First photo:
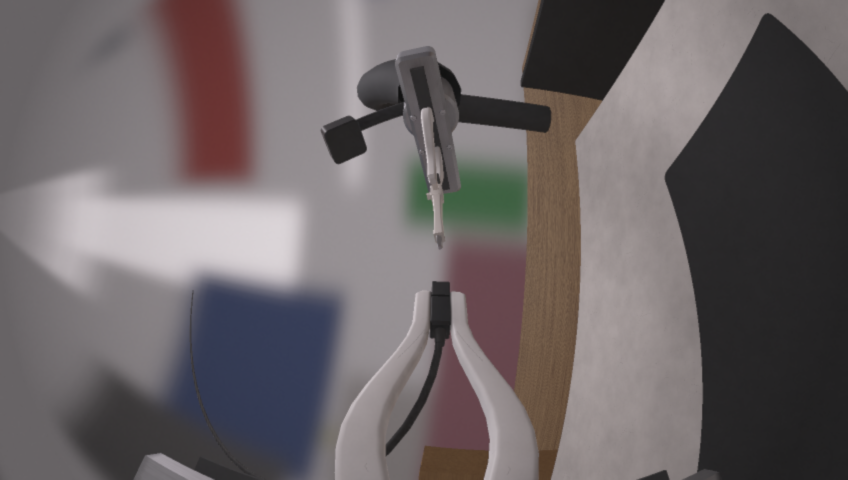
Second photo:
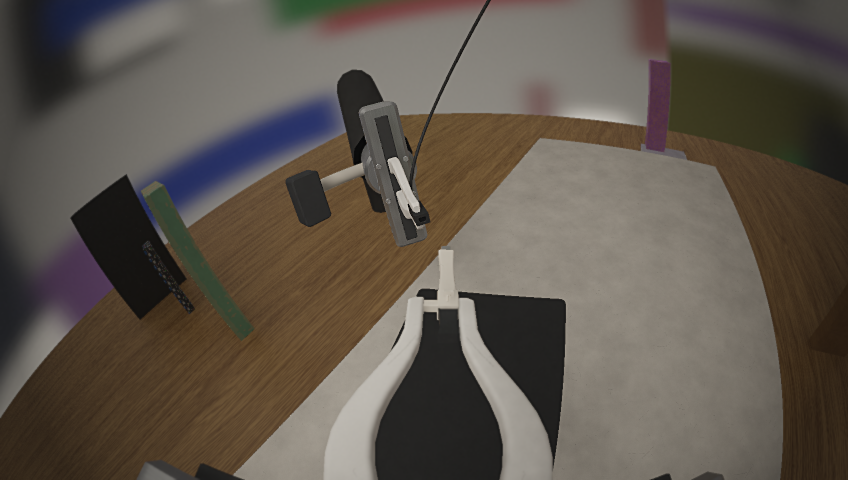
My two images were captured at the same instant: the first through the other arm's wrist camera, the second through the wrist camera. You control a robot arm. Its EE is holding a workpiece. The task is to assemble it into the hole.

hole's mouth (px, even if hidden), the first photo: [440, 290]
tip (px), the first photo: [440, 247]
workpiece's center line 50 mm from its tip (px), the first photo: [436, 191]
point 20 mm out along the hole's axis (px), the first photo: [440, 263]
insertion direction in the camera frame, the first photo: [-0.05, 0.49, -0.87]
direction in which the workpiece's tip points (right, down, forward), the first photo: [0.00, 0.71, -0.70]
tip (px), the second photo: [445, 247]
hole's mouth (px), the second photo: [422, 219]
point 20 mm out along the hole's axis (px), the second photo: [430, 233]
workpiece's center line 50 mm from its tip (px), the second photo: [447, 310]
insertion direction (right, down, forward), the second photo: [-0.24, -0.45, 0.86]
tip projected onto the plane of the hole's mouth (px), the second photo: [426, 217]
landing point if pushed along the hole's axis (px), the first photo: [439, 295]
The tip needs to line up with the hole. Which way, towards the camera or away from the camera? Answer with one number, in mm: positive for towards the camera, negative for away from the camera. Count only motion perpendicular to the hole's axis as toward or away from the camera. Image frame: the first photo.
+2.9
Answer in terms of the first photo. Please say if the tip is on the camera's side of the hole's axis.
no
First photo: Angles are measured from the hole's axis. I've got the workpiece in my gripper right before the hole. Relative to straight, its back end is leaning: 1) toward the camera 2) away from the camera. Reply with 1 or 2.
1
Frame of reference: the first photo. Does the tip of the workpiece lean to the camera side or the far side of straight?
It leans to the far side, by 16°.
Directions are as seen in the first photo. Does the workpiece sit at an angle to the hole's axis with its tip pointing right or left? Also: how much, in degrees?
right, 2°
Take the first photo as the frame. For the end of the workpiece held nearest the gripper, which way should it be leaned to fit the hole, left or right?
right
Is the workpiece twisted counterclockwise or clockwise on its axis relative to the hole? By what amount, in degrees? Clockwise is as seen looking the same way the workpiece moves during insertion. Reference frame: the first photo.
Can't tell exactly from this view: somewhere between 25° clockwise and 3° counterclockwise. A closer look or another angle would help.
